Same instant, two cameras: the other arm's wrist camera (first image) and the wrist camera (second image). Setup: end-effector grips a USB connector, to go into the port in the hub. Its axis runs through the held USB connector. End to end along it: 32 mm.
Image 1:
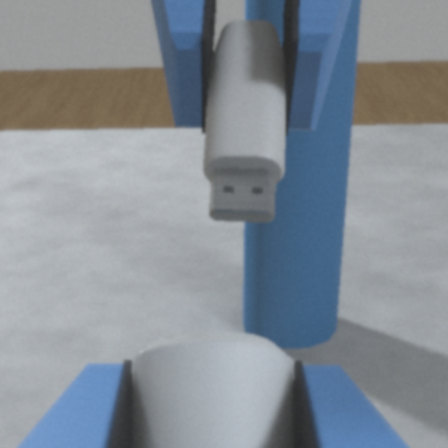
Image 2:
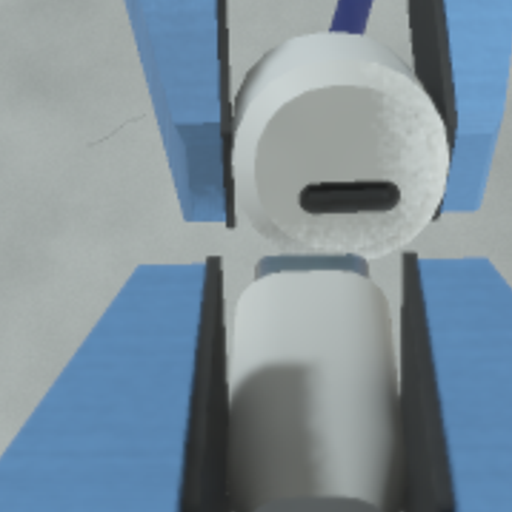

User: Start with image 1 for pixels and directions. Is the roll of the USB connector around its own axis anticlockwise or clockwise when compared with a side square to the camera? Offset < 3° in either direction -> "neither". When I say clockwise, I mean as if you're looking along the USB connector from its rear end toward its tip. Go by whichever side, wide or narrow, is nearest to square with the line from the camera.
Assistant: neither
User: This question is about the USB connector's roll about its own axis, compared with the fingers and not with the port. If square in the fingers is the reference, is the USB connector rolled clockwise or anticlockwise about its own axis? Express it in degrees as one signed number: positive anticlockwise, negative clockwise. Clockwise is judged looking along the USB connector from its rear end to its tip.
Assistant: 0
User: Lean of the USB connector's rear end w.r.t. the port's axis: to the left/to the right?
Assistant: Right
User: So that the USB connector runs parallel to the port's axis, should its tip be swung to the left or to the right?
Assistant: Right
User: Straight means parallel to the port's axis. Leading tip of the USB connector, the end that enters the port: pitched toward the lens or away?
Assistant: Toward the lens
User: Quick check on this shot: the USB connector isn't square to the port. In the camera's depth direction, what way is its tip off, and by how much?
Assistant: Toward the camera, 10°
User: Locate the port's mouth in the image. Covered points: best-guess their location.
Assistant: [207, 356]
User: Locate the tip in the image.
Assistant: [241, 217]
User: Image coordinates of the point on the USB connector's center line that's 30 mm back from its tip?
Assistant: [248, 46]
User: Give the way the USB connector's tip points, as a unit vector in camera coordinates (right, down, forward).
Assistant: [-0.09, 0.88, -0.47]
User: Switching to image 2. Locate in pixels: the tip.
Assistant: [311, 268]
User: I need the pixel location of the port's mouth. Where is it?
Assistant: [349, 197]
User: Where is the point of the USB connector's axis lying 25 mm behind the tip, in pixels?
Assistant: [316, 465]
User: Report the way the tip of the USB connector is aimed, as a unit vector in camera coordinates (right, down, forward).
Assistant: [0.06, -0.43, 0.90]
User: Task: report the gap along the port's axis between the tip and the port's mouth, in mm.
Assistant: 18.5 mm
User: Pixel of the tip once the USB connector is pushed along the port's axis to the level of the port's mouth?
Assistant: [299, 201]
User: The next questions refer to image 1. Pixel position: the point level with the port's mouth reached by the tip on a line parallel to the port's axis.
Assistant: [242, 357]
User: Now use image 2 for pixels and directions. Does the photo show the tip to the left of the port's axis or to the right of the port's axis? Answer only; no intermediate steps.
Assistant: Left
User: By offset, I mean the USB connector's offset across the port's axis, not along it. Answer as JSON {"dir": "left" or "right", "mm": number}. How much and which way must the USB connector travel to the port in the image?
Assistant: {"dir": "right", "mm": 4.1}
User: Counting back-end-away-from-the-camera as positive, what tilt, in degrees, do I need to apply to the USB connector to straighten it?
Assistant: -9 degrees
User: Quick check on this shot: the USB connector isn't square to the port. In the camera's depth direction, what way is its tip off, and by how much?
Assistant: Toward the camera, 9°
